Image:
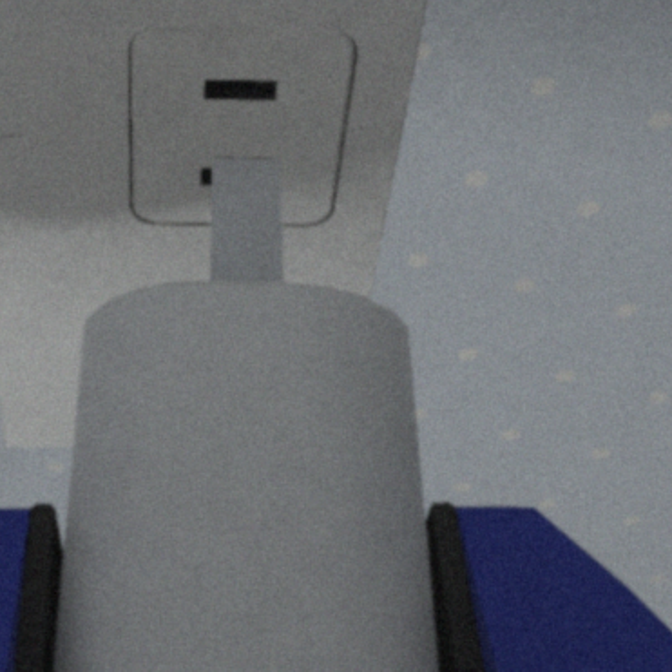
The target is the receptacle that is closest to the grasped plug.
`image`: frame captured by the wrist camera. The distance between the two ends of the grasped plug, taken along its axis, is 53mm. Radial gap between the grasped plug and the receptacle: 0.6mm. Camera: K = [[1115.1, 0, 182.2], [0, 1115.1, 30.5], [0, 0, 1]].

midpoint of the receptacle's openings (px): [237, 134]
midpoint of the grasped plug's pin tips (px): [244, 191]
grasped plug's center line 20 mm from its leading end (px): [243, 396]
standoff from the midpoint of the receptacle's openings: 11.1 mm
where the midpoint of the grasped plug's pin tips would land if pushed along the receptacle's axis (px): [239, 114]

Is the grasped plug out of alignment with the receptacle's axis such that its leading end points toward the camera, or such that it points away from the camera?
toward

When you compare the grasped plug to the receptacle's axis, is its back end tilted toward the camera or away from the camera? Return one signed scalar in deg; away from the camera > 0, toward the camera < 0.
15.9

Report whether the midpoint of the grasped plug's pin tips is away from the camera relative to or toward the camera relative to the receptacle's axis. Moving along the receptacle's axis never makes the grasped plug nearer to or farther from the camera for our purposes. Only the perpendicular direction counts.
toward

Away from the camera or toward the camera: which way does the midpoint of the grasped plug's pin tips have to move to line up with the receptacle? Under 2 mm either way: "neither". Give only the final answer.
away

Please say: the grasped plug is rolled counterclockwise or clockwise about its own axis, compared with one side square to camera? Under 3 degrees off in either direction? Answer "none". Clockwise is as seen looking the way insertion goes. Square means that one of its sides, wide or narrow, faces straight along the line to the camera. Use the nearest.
none

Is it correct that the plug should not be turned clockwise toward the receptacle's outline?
No

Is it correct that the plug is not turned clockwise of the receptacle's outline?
Yes
